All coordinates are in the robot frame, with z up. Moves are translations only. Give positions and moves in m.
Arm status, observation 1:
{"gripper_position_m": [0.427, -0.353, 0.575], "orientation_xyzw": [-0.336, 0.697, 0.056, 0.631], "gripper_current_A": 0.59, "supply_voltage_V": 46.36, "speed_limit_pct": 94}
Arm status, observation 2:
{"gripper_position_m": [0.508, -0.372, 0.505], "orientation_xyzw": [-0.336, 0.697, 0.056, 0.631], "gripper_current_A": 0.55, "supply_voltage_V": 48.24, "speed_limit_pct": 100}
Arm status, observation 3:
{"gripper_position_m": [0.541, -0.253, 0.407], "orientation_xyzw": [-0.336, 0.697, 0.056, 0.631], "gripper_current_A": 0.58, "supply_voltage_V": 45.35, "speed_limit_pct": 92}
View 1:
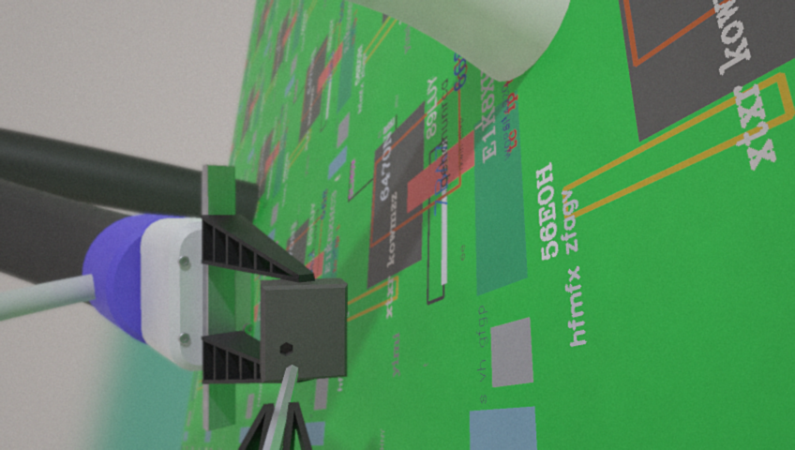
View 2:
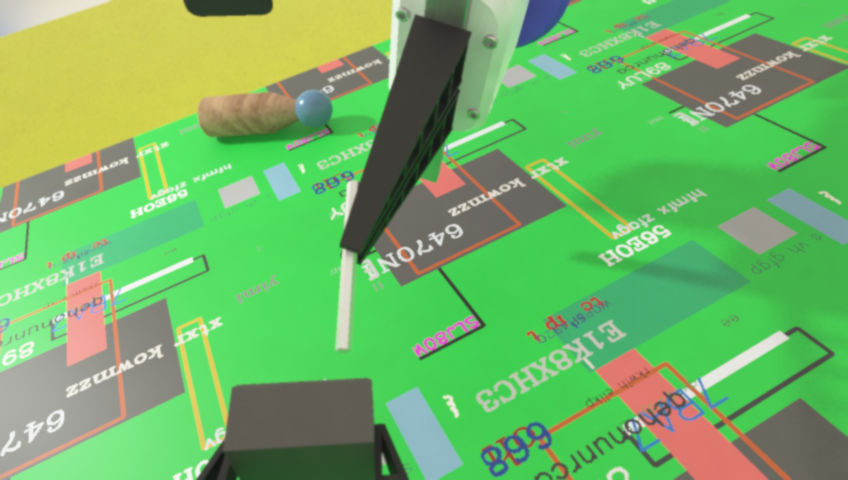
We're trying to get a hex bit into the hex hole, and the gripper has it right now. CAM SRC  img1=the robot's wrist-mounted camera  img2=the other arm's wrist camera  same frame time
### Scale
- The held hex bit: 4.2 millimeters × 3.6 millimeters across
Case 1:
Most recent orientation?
[-0.336, 0.697, 0.056, 0.631]
